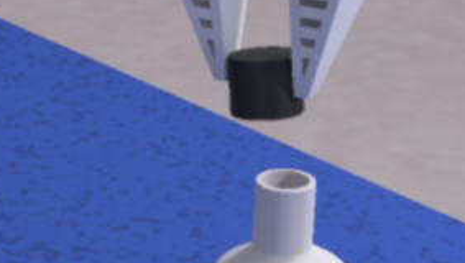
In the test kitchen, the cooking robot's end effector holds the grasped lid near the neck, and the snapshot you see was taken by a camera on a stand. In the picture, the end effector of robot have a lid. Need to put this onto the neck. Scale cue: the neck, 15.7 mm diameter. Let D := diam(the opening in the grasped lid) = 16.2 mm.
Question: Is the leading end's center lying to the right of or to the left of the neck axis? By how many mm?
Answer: Left, 5.6 mm
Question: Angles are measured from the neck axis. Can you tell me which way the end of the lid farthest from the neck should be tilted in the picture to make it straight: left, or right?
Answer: Right
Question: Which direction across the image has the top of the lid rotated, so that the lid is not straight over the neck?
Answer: Left
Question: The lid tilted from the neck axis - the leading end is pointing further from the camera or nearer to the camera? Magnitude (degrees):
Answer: Nearer, 6°
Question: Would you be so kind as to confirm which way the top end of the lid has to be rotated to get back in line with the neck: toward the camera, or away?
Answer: Toward
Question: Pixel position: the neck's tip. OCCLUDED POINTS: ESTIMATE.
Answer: (285, 179)
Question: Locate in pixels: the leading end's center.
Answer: (267, 112)
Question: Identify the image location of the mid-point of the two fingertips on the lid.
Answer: (264, 86)
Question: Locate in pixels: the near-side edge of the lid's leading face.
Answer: (266, 121)
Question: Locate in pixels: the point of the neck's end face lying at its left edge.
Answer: (255, 178)
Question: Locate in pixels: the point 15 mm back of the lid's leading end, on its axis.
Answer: (265, 54)
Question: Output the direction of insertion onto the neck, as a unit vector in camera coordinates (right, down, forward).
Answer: [0.00, 0.90, 0.44]
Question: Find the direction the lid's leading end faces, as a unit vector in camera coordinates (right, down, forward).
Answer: [0.06, 0.94, 0.34]
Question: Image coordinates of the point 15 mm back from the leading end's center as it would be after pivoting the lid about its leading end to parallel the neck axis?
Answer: (269, 56)
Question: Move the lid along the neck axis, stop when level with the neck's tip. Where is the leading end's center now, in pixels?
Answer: (264, 178)
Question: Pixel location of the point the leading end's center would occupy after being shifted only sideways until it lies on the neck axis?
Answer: (289, 113)
